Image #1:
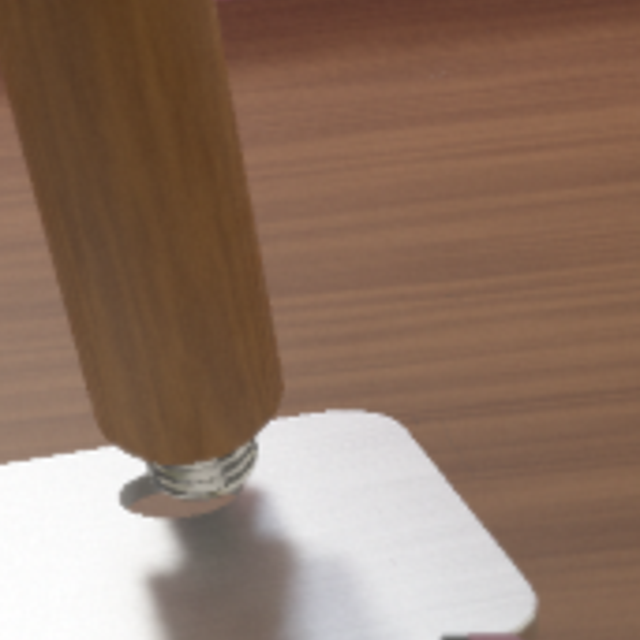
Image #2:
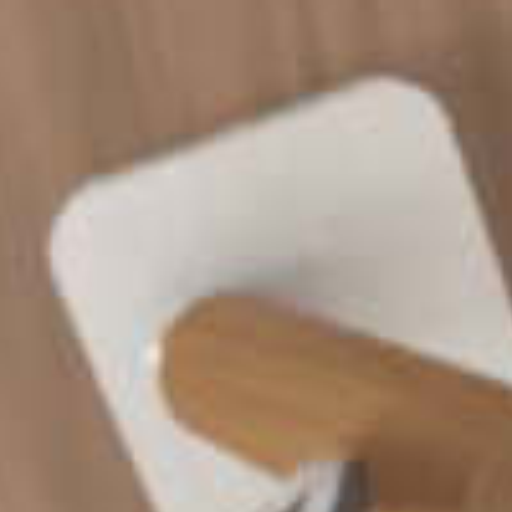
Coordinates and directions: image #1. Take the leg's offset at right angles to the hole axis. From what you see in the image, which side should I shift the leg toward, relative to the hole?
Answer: The left
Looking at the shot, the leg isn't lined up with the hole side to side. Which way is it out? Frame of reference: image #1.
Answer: Right
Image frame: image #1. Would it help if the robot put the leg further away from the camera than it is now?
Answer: No
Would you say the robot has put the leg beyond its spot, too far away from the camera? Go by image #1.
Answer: Yes
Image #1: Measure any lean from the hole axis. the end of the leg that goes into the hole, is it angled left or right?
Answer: right
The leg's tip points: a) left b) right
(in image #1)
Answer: b
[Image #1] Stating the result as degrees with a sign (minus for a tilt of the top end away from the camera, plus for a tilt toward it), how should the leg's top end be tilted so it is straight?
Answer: -26°
